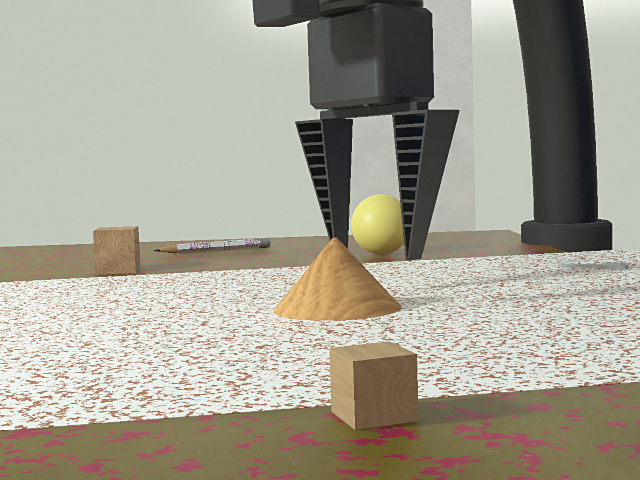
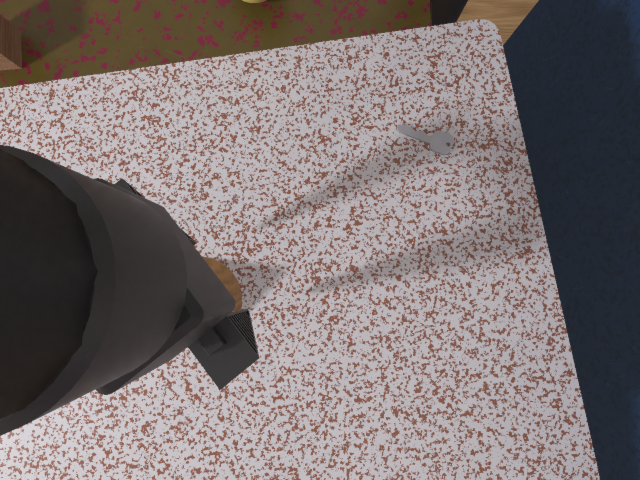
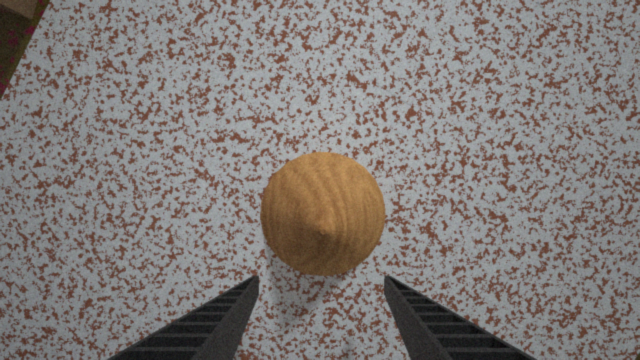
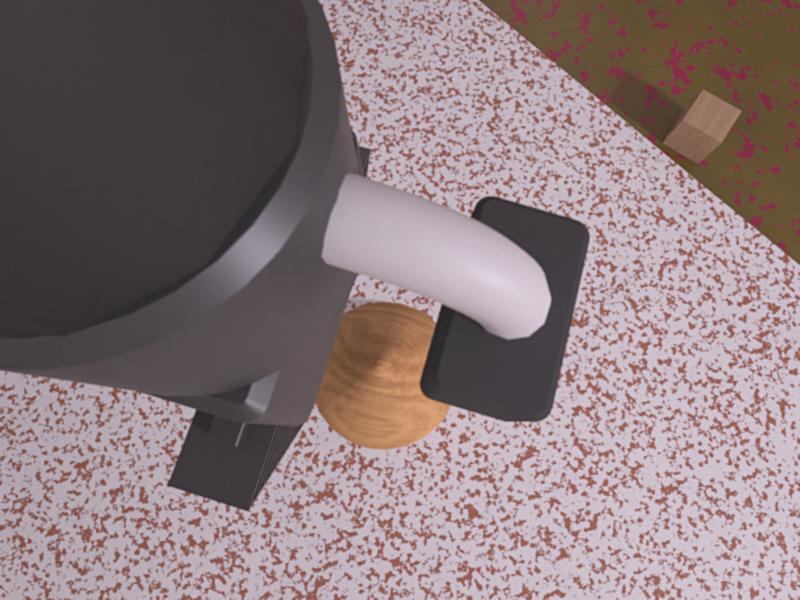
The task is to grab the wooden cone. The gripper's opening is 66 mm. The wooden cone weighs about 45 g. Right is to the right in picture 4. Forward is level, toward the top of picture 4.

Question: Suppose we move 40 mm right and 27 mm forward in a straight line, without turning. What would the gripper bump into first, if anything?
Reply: The wooden cone
